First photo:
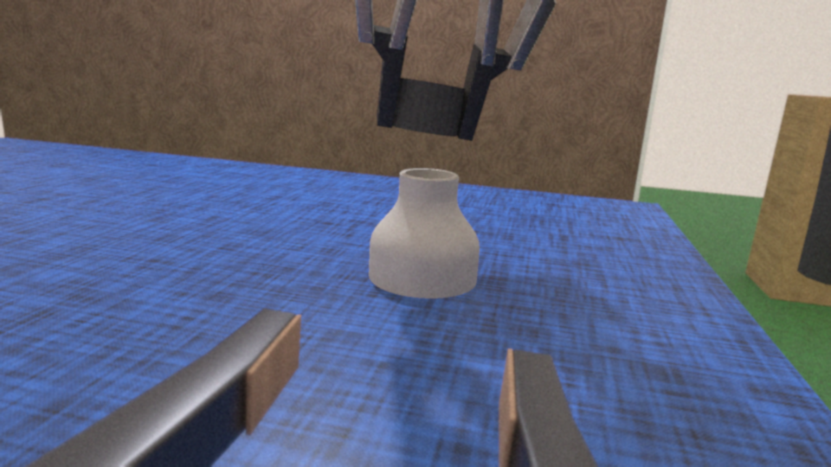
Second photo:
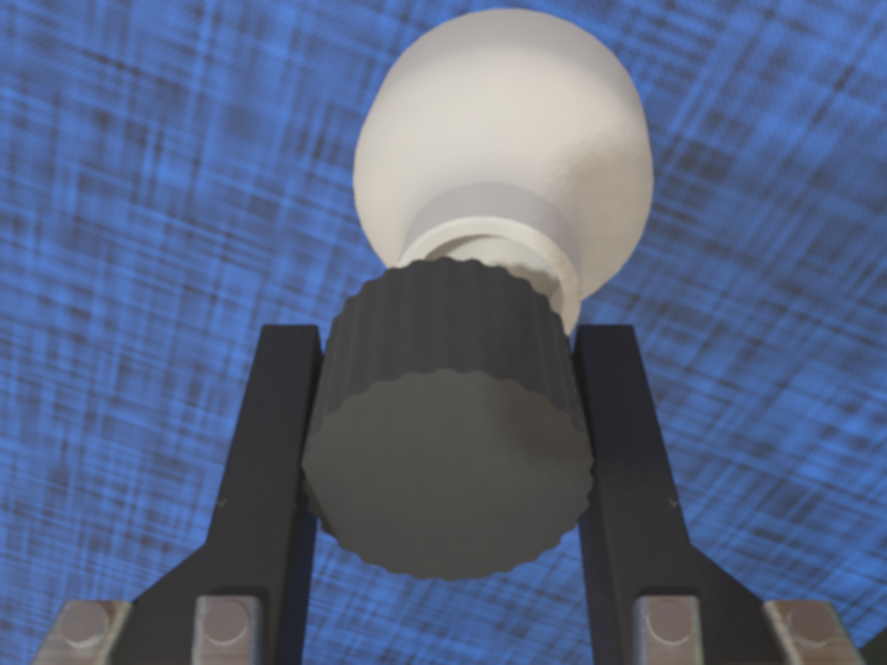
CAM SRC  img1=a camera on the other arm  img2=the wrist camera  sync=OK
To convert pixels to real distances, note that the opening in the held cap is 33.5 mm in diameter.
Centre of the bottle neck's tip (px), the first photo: [429, 173]
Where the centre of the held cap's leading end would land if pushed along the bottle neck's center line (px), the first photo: [421, 172]

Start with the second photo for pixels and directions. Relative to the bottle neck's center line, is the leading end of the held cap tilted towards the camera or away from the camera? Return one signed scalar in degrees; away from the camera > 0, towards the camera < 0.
3.1

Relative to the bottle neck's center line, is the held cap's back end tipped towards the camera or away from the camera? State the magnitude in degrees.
Towards, 3.1°
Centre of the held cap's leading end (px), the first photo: [423, 130]
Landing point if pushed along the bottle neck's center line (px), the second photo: [462, 278]
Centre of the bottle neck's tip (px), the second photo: [485, 300]

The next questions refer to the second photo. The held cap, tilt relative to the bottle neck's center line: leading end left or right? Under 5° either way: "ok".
Left
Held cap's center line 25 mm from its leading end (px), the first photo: [431, 85]

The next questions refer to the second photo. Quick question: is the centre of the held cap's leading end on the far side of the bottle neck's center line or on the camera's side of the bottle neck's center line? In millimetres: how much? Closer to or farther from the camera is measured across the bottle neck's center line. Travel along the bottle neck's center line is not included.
Camera's side, 4.0 mm

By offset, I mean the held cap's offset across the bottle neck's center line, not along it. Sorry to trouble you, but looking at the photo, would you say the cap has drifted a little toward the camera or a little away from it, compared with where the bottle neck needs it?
toward
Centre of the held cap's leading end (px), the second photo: [447, 362]
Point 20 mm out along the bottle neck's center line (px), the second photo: [475, 373]
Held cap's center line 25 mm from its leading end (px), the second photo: [447, 479]
